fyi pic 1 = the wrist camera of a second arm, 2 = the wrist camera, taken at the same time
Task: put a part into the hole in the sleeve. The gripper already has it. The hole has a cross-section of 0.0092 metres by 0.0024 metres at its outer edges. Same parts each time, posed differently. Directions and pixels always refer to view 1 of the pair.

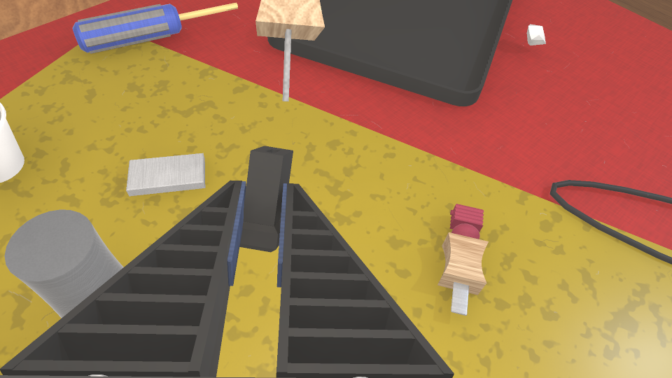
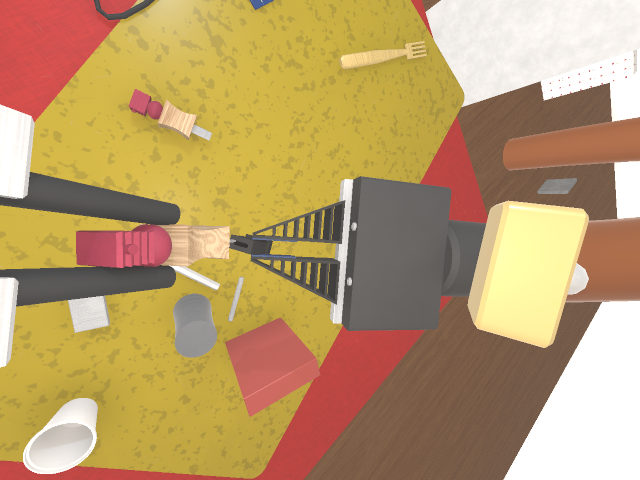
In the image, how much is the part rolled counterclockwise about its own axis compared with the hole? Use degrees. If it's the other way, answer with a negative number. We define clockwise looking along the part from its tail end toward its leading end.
13

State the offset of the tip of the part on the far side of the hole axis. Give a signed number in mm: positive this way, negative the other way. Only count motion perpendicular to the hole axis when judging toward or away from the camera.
-0.8

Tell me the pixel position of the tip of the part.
(285, 101)

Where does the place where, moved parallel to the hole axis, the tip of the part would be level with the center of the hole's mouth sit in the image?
(278, 151)

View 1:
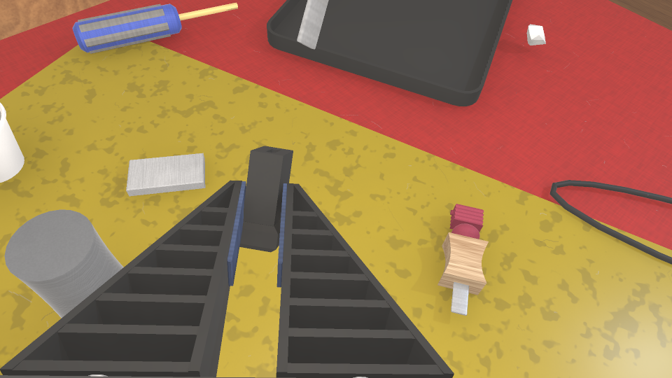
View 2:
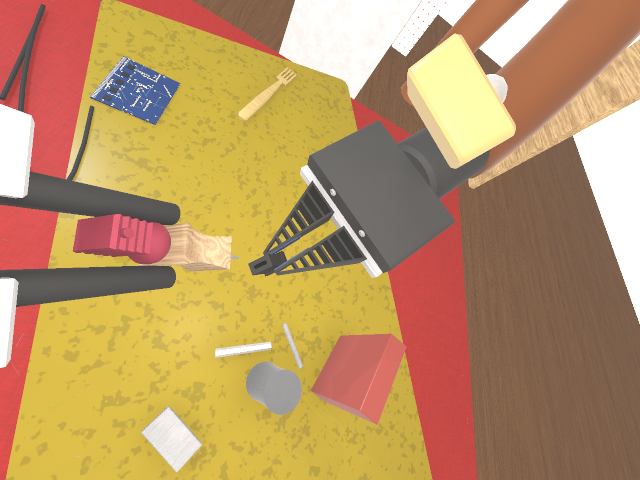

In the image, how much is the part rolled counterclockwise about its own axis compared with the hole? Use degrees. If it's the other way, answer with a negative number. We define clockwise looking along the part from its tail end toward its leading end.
-21

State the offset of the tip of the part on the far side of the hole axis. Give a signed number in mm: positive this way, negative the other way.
-1.0

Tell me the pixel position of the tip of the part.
(306, 45)

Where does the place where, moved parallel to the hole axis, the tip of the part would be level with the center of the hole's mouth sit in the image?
(291, 153)

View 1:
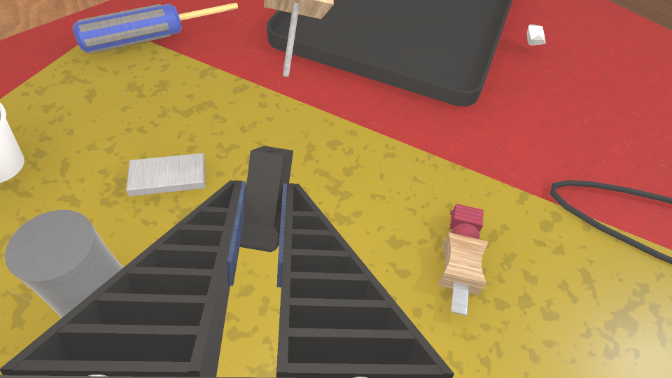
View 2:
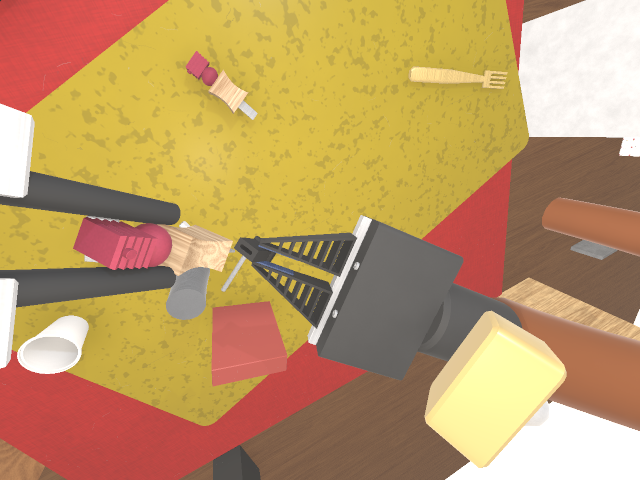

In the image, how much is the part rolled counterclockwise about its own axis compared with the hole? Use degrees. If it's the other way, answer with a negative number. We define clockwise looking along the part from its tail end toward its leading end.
13

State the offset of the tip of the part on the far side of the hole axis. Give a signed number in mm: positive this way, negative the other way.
-1.2

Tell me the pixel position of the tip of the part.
(285, 76)

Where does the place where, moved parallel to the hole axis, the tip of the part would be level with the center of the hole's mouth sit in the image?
(275, 151)

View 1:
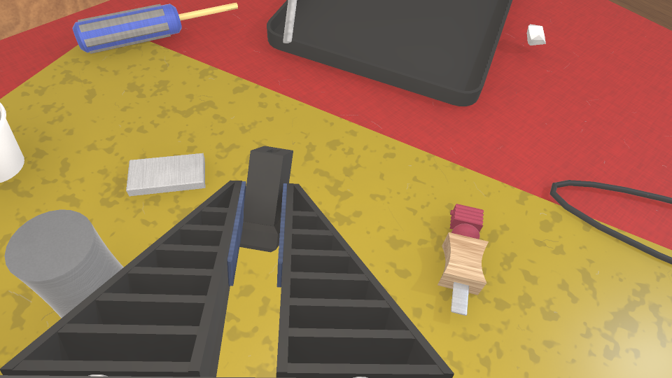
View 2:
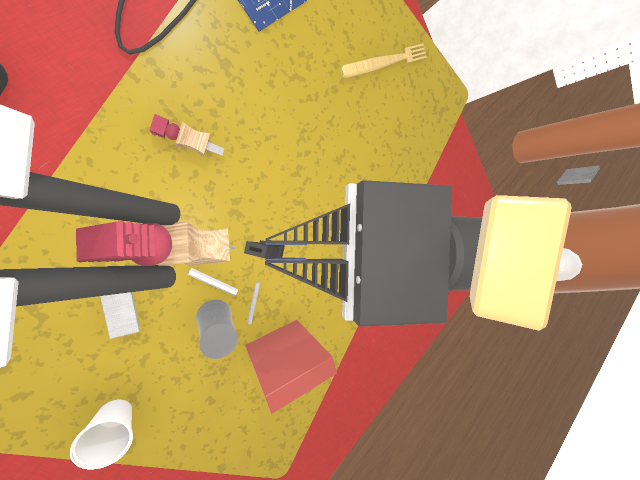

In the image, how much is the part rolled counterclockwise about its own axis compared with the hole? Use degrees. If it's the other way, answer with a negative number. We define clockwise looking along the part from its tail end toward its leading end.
18

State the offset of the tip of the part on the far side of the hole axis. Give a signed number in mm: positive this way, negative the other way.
-0.2

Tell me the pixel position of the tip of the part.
(287, 42)

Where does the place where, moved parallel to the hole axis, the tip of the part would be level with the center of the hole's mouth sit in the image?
(273, 150)

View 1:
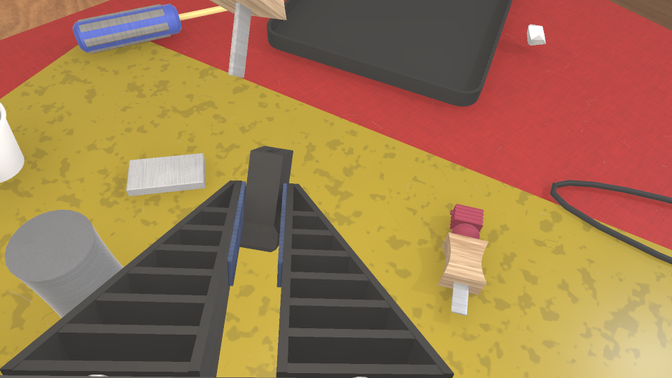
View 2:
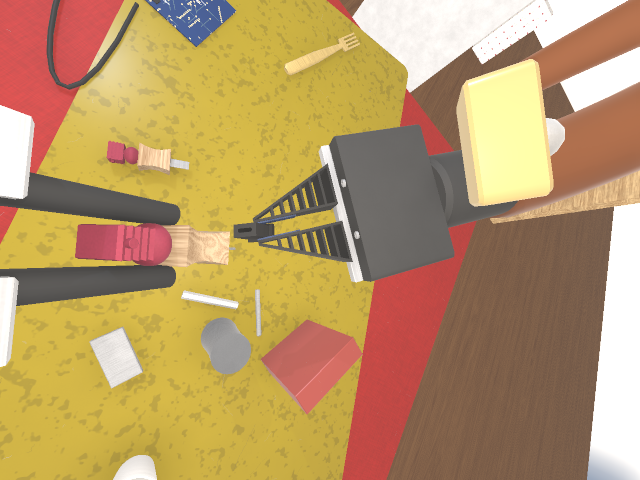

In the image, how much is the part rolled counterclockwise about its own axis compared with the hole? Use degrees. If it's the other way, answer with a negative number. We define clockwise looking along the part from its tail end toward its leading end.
-6

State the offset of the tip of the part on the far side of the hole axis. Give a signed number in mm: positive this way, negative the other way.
2.4

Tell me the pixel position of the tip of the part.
(236, 76)

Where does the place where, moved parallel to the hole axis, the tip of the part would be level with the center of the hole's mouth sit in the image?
(228, 143)
